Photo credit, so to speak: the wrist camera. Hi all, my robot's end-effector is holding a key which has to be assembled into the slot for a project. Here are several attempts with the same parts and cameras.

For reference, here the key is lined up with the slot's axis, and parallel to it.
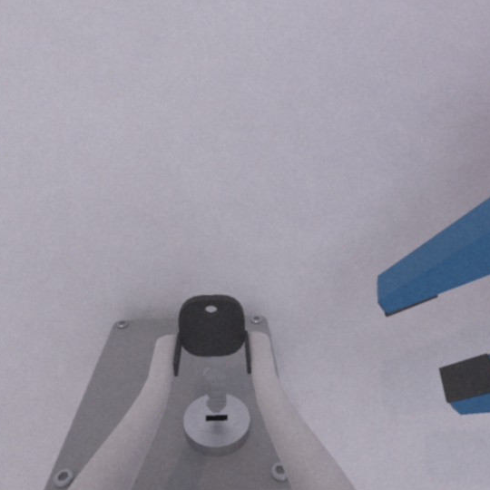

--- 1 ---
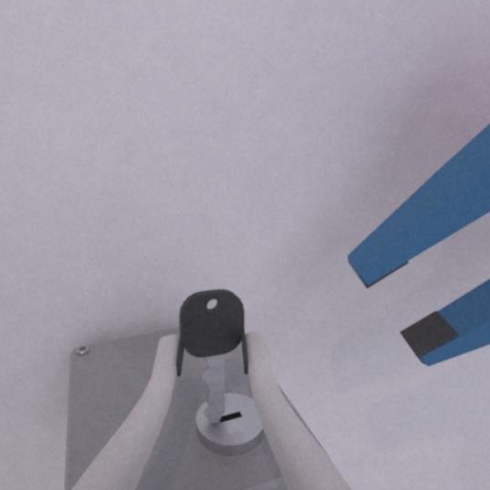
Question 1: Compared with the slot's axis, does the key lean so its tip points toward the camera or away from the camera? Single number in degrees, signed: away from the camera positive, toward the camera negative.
-8

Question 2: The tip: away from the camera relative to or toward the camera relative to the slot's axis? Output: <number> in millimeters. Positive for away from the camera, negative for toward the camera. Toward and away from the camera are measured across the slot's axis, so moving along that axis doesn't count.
-1.7

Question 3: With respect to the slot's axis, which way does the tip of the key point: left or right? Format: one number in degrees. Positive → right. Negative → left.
-1
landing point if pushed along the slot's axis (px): (213, 421)
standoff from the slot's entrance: 0.3 mm

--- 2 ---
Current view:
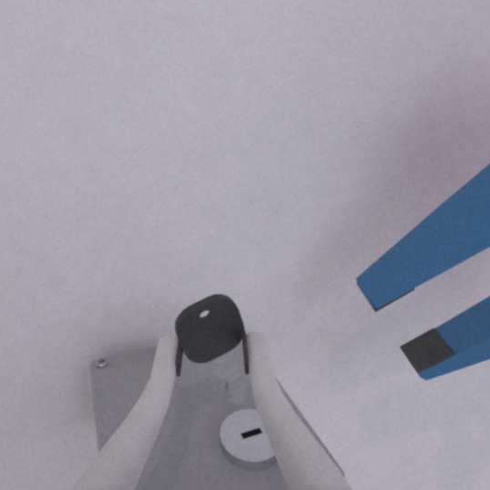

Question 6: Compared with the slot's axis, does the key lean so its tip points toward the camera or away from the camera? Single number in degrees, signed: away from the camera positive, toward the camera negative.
9

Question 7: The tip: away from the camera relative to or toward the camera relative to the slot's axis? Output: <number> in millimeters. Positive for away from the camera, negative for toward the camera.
-1.1

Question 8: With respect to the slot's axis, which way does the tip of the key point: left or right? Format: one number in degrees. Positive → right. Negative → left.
16
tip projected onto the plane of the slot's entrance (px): (238, 435)
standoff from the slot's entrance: 14.6 mm

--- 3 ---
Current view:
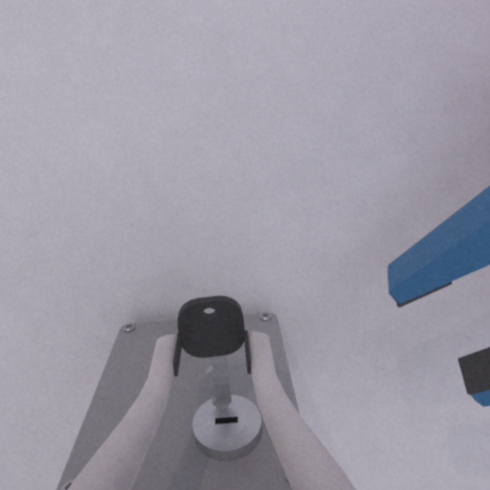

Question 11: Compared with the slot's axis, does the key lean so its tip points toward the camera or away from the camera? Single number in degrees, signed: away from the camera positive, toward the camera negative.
3

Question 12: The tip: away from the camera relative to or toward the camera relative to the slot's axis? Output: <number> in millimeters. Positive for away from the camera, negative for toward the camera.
5.6

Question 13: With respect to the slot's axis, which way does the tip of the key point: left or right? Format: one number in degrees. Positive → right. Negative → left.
1
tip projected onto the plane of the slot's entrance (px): (222, 407)
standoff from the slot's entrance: 0.2 mm

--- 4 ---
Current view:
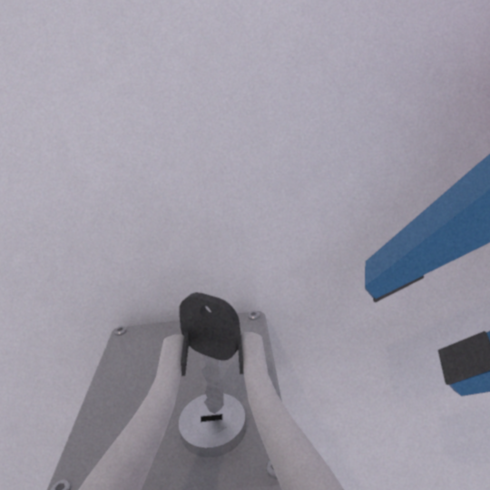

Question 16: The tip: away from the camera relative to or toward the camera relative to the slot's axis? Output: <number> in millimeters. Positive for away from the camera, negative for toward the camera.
0.8

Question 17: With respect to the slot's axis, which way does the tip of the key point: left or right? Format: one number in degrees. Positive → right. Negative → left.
-5
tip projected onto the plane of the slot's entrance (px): (214, 415)
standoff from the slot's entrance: 2.0 mm

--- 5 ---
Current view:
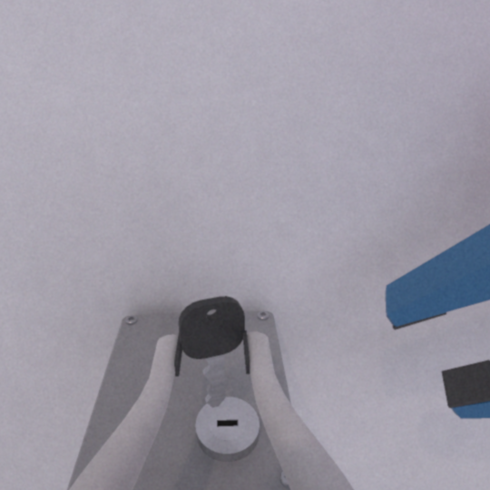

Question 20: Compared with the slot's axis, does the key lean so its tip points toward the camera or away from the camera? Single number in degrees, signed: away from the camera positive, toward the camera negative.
0

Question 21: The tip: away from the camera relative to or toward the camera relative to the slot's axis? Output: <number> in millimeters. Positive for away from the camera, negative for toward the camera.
-0.1

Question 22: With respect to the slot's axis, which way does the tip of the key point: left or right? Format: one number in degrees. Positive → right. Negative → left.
-1
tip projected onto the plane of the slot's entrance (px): (215, 424)
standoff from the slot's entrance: 9.5 mm

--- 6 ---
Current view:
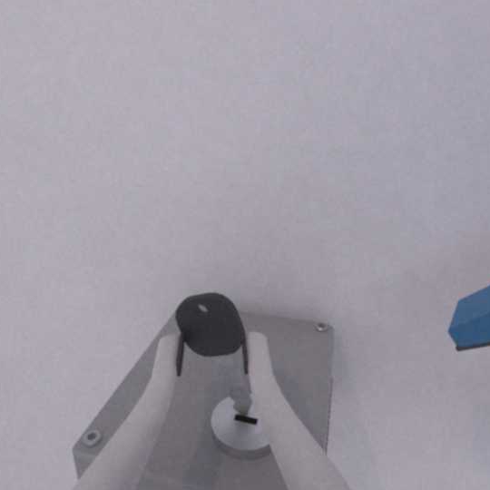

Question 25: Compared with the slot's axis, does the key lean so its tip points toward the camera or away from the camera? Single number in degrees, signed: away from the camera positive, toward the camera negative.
-6

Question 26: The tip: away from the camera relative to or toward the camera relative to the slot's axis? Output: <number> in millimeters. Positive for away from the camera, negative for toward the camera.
2.4

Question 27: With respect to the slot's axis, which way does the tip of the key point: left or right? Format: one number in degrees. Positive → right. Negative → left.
18
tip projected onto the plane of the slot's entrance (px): (245, 413)
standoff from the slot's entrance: 0.5 mm

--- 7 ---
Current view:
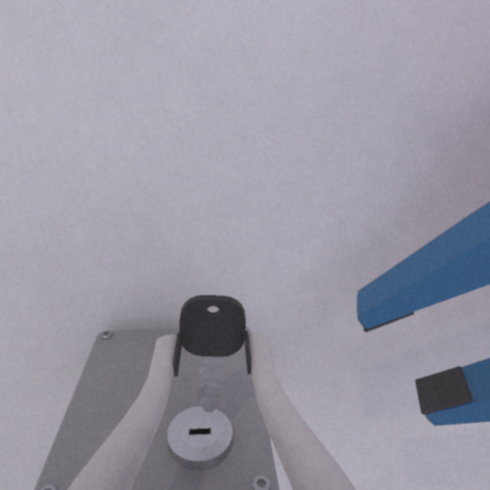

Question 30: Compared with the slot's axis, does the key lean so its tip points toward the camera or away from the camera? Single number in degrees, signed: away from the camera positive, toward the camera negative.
1

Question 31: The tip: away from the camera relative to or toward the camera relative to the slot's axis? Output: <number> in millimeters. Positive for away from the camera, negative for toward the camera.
-0.4

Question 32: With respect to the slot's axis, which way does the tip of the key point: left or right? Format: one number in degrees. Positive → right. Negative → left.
-3
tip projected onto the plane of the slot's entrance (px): (209, 432)
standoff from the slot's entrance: 9.4 mm
